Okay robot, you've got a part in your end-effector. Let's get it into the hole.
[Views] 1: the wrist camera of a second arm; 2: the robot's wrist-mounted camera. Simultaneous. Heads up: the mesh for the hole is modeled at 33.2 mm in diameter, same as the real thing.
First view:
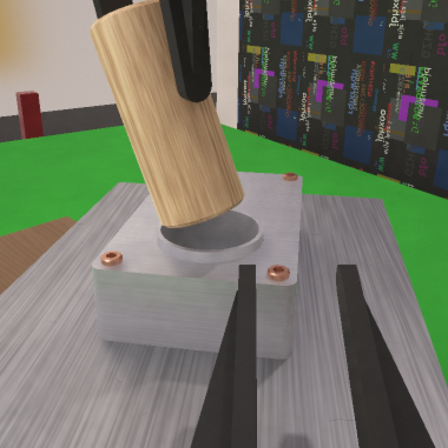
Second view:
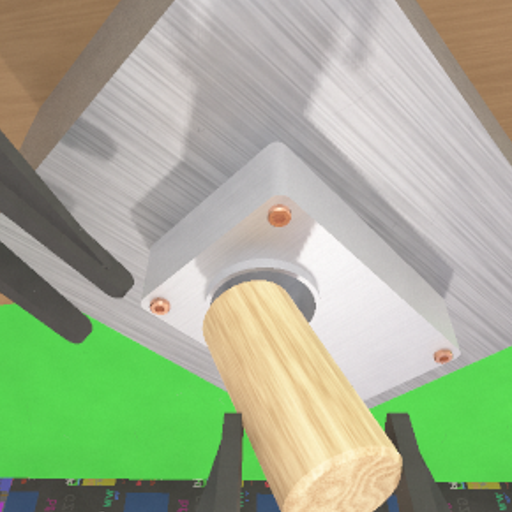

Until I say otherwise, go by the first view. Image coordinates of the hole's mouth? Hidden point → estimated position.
[209, 227]

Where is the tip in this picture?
[204, 212]

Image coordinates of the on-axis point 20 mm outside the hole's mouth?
[209, 171]

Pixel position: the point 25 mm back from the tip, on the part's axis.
[177, 137]

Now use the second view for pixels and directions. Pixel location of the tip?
[247, 318]

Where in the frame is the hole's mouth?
[262, 309]

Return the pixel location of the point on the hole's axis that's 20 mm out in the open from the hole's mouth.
[264, 360]

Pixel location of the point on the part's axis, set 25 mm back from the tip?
[278, 374]

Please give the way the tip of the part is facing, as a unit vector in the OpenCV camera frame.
[-0.32, -0.61, 0.72]

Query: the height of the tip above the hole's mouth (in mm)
8.7

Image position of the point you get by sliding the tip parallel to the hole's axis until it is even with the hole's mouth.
[246, 296]

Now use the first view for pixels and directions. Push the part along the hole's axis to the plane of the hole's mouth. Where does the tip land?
[204, 236]

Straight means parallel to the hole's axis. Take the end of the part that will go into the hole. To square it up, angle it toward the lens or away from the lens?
Away from the lens

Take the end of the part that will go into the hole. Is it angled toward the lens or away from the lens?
Toward the lens

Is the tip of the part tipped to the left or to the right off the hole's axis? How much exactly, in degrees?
19 degrees right

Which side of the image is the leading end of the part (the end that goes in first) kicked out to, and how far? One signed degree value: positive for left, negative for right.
-19°

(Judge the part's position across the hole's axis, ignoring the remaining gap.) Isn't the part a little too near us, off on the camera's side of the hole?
Yes

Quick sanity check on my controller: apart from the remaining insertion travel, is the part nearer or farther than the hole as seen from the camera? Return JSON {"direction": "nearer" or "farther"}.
{"direction": "nearer"}

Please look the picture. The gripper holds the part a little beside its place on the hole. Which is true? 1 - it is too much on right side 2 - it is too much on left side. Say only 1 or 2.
2

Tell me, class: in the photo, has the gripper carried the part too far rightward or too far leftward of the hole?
It has carried it too far leftward.

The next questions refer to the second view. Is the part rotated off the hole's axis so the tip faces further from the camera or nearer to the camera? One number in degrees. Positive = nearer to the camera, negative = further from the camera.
-10

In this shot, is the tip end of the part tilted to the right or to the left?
It's tilted to the left.
